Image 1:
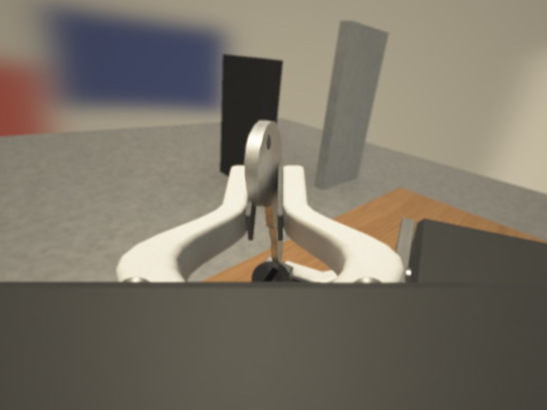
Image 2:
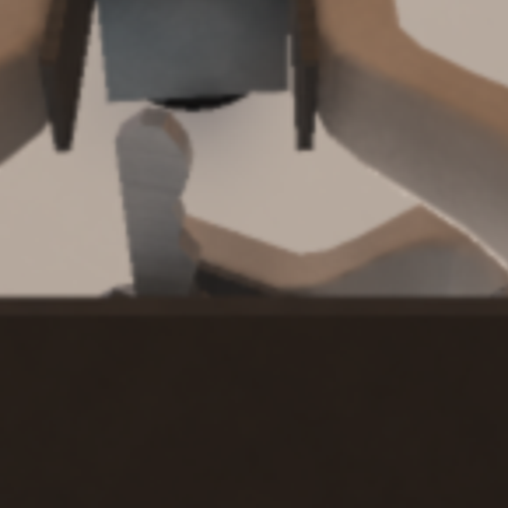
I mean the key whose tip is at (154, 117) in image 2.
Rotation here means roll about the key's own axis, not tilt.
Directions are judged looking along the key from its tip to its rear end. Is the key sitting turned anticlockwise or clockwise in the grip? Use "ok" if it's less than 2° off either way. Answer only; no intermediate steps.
Anticlockwise
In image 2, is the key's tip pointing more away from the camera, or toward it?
Toward
